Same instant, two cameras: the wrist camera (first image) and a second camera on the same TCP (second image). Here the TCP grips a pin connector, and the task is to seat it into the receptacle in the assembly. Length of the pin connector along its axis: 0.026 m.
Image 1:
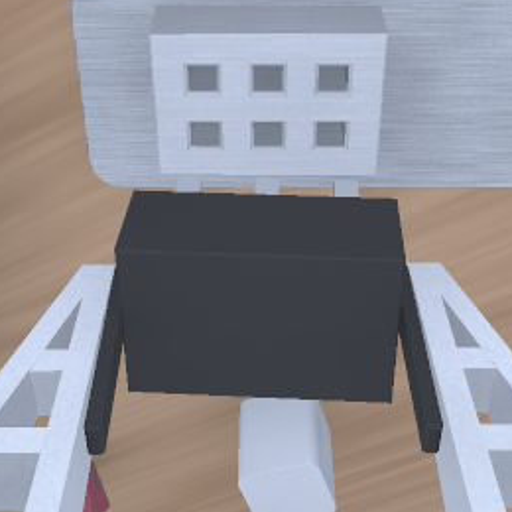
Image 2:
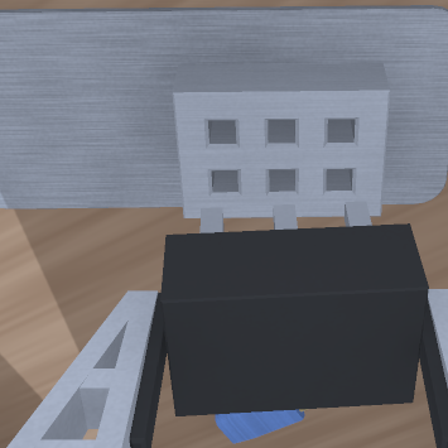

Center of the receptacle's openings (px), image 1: [268, 109]
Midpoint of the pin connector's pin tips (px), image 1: [268, 219]
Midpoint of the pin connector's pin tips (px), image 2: [284, 240]
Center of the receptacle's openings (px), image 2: [282, 158]
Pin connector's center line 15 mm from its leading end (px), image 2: [290, 303]
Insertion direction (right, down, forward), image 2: [-0.02, -0.54, 0.84]
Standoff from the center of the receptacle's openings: 30 mm
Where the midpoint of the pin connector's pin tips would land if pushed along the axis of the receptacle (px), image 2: [282, 148]
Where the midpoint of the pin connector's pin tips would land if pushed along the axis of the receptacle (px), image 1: [267, 120]
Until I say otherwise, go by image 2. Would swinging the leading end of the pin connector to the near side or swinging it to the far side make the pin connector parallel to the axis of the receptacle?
Far side
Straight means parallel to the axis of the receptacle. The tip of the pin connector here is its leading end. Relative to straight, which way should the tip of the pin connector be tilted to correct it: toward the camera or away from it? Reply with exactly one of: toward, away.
away
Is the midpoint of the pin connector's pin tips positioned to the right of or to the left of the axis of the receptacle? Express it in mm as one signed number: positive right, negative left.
0
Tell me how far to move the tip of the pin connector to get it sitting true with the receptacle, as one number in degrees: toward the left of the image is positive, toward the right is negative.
-3°
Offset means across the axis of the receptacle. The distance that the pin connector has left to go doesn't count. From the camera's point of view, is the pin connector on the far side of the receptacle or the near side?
The near side
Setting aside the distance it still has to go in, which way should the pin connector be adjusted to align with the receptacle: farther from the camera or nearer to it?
Farther
